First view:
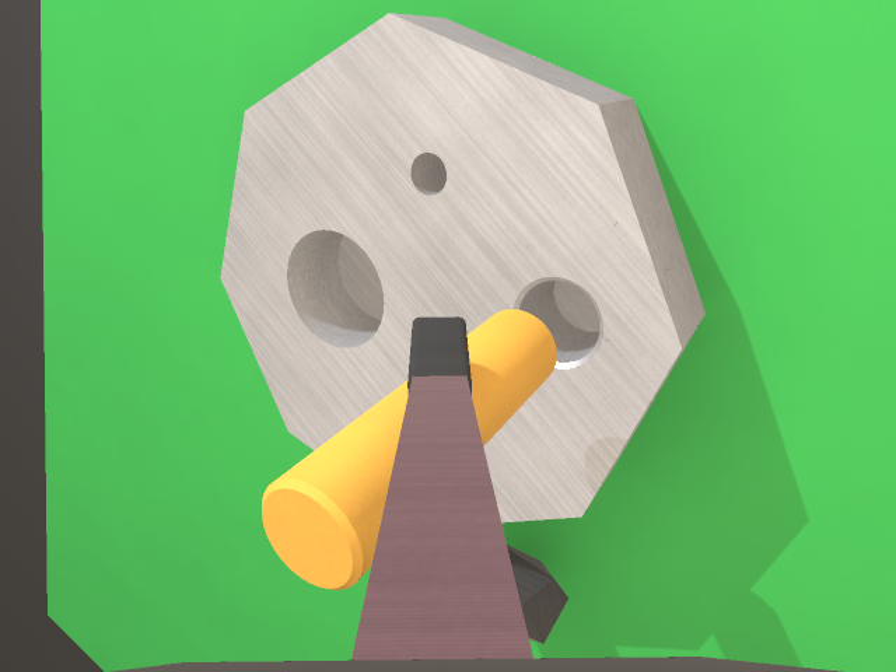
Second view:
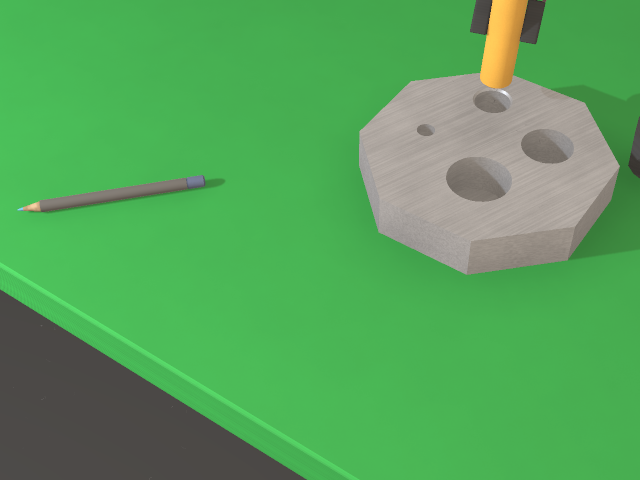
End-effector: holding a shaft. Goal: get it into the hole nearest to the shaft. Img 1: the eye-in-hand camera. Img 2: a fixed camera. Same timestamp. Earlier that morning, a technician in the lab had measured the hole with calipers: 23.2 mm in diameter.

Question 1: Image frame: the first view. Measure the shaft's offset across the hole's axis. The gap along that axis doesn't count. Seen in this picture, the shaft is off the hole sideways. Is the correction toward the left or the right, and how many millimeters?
Toward the right, 2.2 mm

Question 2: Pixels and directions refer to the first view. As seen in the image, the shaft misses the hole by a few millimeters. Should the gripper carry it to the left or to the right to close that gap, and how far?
To the right, 2.2 mm

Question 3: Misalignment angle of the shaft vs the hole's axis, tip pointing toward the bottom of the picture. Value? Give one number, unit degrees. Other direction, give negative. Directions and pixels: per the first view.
-2
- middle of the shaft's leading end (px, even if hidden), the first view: (519, 346)
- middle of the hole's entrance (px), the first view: (556, 323)
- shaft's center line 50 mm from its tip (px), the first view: (409, 445)
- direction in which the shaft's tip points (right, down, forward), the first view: [0.51, -0.36, 0.78]
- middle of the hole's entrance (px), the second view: (492, 100)
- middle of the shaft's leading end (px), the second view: (495, 79)
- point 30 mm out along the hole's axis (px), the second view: (497, 62)
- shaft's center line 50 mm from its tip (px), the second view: (507, 13)
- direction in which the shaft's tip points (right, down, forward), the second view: [-0.02, 0.68, 0.73]
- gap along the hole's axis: 18.5 mm
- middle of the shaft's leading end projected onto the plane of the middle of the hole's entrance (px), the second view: (492, 102)
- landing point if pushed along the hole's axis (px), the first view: (548, 323)
